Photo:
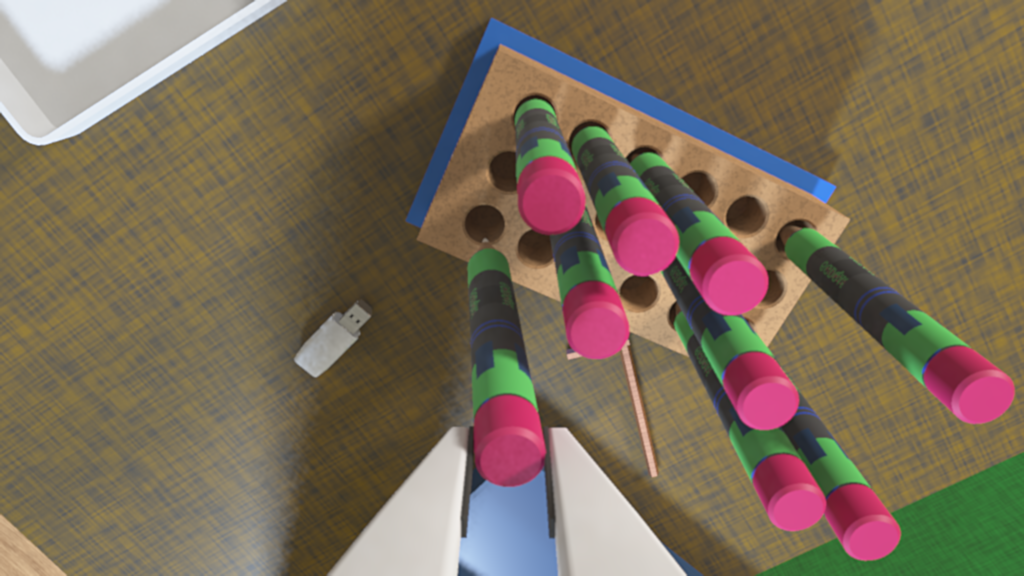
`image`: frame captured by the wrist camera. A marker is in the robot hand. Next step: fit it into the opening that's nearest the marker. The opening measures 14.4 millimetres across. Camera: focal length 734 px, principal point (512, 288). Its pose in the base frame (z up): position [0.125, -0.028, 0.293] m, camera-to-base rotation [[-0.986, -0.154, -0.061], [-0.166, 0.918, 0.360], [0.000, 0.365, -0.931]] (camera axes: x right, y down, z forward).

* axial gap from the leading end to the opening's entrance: 2.1 mm

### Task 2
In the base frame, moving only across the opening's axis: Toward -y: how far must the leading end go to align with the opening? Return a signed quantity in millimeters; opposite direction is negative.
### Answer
5.0

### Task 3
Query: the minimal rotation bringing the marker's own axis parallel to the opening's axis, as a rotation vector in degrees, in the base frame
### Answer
[-1, 4, 0]
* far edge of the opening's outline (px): (482, 244)
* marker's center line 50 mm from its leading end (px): (491, 292)
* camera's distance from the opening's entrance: 26.0 cm

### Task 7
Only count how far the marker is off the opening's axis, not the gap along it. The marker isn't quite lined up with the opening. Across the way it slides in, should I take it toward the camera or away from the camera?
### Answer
toward

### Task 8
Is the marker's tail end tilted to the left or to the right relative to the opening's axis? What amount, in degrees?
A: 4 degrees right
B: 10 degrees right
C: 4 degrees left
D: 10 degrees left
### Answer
A

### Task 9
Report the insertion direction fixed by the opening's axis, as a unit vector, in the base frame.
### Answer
[0.00, 0.00, -1.00]

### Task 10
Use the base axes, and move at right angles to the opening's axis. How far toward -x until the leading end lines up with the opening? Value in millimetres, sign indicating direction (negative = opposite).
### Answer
-1.1
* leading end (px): (485, 240)
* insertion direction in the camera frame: [0.00, -0.37, 0.93]
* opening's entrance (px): (484, 224)

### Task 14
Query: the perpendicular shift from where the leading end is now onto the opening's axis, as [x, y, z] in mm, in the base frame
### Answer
[1.1, -5.0, 0.0]

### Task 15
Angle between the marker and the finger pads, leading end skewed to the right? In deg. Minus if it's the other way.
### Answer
-4
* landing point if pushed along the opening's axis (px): (485, 238)

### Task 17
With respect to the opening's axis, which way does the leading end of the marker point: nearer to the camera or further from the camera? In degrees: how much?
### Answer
further, 1 degree
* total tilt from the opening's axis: 4 degrees
